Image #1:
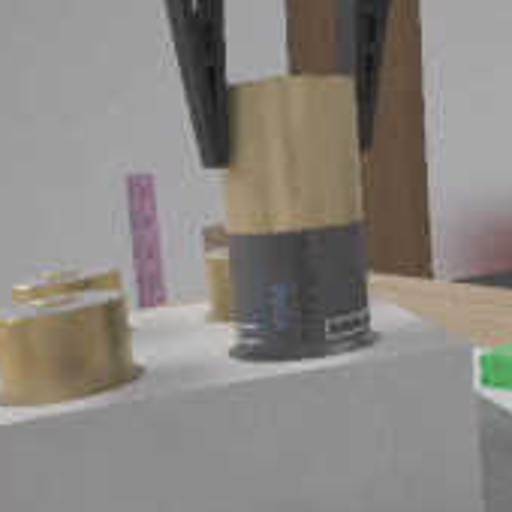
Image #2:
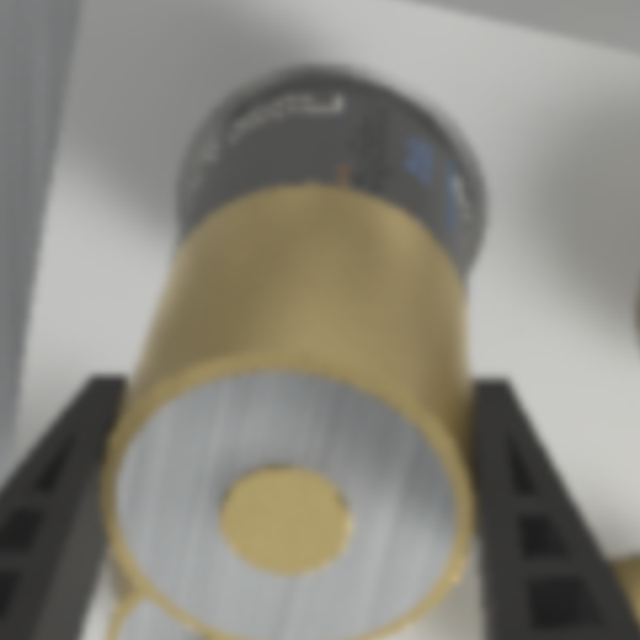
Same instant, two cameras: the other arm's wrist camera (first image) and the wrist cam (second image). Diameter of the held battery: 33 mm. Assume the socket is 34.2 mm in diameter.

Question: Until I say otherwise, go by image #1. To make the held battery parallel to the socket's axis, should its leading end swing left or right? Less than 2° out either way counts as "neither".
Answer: neither
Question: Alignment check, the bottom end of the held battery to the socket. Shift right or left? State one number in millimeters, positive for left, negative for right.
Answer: 0.0
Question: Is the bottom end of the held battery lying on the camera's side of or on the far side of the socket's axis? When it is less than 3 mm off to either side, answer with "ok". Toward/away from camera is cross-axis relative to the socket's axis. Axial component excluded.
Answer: ok
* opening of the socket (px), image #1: [304, 343]
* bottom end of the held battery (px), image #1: [304, 334]
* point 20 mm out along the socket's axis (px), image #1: [297, 261]
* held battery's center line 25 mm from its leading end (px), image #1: [294, 232]
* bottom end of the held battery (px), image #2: [329, 218]
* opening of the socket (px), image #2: [331, 211]
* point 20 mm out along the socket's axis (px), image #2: [319, 287]
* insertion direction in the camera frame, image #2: [0.00, -0.33, 0.94]
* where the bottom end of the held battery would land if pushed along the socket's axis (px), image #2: [330, 210]
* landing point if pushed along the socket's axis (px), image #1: [304, 343]
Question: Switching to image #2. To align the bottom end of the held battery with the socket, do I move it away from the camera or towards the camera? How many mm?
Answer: 0.0 mm
